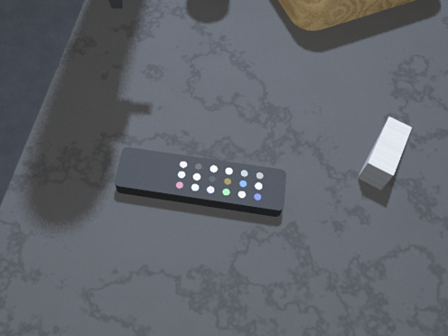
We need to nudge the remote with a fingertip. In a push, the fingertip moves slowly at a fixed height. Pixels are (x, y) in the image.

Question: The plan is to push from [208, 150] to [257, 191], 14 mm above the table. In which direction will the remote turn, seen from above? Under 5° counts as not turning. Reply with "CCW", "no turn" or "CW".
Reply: CW
